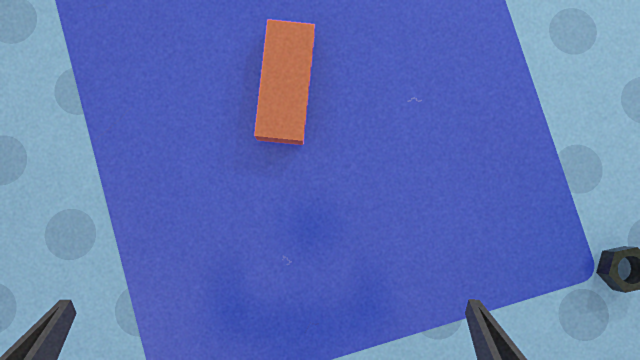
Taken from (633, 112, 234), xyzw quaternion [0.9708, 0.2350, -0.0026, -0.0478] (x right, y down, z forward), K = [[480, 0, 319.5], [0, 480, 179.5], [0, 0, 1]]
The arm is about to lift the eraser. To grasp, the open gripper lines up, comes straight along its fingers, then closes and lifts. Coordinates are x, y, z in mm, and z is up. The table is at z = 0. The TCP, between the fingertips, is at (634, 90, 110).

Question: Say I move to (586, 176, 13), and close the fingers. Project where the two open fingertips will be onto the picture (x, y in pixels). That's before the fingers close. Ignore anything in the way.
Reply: (178, 59) and (388, 60)

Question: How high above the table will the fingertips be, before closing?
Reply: 13 mm

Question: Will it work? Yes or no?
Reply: Yes

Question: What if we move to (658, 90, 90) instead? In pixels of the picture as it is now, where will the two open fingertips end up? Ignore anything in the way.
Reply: (181, 334) and (519, 333)

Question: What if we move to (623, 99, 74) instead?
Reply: (113, 246) and (414, 246)
